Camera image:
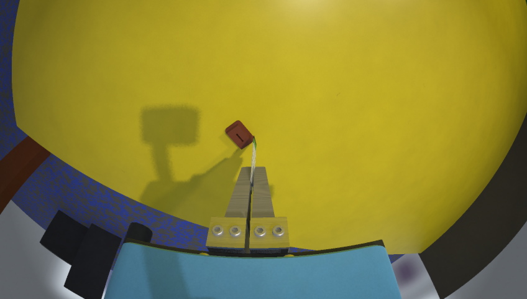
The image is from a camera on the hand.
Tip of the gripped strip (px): [254, 139]
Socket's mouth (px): [239, 138]
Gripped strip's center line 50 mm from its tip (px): [252, 182]
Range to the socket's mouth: 16.6 cm
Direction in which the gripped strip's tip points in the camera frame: [0.00, -0.58, 0.81]
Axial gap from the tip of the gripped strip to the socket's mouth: 5.1 mm
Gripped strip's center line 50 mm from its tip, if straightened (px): [257, 179]
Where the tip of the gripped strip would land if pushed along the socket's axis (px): [254, 136]
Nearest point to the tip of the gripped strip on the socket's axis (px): [239, 140]
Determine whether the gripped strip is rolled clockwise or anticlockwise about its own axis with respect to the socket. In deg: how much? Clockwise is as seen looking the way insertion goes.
Clockwise, 24 degrees
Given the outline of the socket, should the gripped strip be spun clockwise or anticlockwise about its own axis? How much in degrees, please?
Anticlockwise, 24 degrees
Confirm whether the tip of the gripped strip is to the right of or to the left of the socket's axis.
Right
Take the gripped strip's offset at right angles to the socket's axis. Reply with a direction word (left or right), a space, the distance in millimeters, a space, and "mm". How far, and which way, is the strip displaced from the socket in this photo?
right 13.0 mm
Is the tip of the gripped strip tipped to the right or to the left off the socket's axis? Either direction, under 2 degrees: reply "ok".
Right
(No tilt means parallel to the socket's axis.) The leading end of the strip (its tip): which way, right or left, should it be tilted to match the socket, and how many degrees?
Left, 4°
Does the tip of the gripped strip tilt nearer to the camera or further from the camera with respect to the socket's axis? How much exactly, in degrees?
Nearer, 3 degrees
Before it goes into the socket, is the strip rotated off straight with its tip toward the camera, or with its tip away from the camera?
It's rotated with its tip toward the camera.
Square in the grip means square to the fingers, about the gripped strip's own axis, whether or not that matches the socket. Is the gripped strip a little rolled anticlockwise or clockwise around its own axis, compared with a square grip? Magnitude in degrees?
Anticlockwise, 9 degrees
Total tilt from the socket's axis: 5 degrees
